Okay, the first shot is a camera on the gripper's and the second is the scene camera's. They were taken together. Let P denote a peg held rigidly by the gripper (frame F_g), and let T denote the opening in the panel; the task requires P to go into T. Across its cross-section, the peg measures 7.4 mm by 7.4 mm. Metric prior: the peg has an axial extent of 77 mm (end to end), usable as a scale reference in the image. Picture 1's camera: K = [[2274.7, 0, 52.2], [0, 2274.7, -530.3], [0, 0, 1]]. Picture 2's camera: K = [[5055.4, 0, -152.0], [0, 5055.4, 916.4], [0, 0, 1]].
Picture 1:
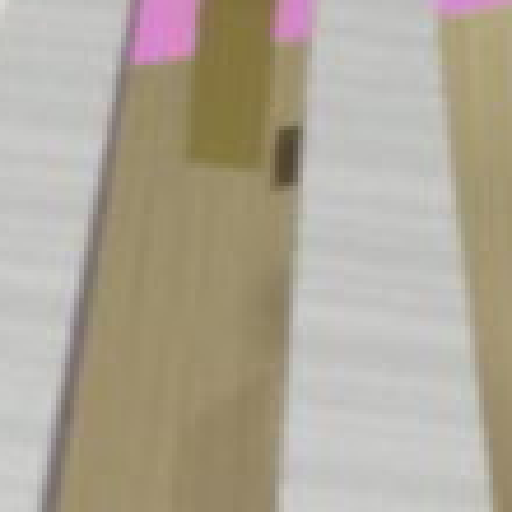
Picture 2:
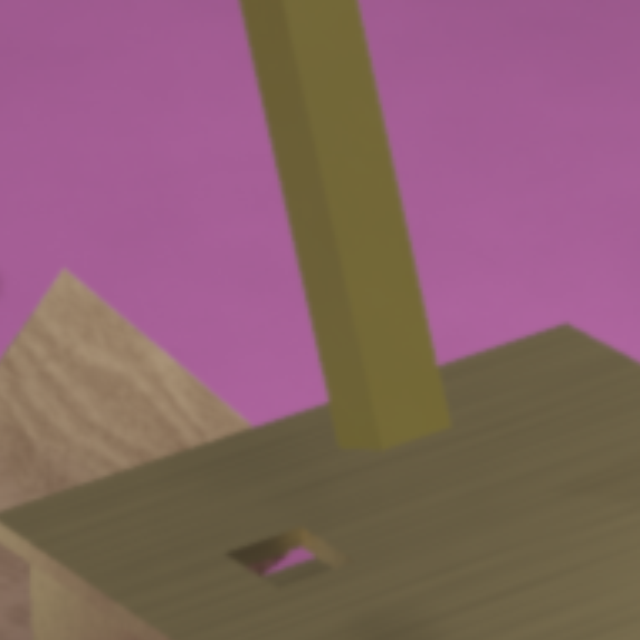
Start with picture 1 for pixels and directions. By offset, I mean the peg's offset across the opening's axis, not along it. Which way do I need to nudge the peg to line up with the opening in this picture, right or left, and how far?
Right, 7.4 mm
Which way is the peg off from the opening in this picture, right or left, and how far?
Left, 7.4 mm
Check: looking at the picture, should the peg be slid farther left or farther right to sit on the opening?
Farther right
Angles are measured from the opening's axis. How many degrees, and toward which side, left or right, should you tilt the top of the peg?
19.1 degrees, left
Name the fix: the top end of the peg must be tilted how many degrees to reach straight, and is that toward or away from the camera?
6.3 degrees away from the camera
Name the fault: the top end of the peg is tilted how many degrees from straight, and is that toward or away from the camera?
6.3 degrees toward the camera
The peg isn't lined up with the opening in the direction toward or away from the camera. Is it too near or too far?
Too near
